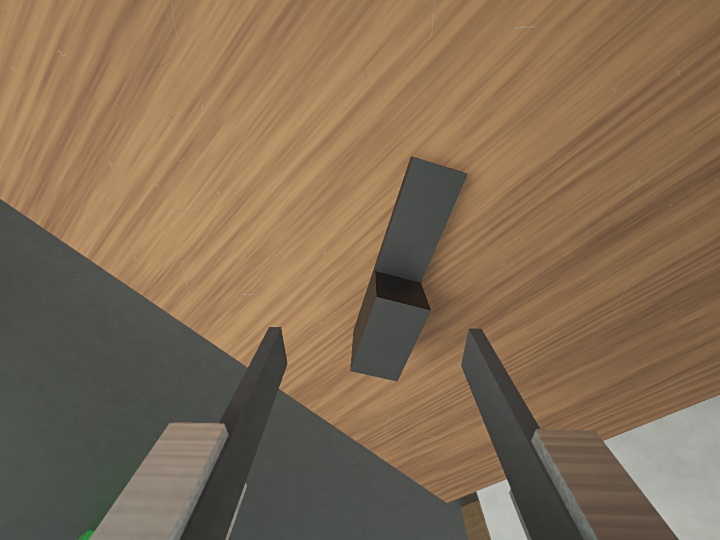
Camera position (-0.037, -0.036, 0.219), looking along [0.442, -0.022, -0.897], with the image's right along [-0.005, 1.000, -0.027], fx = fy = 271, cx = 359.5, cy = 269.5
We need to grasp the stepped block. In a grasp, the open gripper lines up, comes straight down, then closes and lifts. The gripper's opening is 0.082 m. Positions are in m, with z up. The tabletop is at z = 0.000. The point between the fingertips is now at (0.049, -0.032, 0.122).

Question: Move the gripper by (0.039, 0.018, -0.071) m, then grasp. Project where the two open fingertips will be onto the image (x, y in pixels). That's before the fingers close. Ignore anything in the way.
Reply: (340, 320) and (449, 321)

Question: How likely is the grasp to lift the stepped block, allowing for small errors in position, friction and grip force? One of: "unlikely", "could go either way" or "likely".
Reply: could go either way

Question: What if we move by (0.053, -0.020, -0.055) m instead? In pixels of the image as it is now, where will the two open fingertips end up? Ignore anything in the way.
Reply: (286, 348) and (399, 349)

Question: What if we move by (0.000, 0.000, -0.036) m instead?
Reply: (302, 301) and (443, 302)

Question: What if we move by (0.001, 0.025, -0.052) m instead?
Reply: (346, 289) and (476, 289)
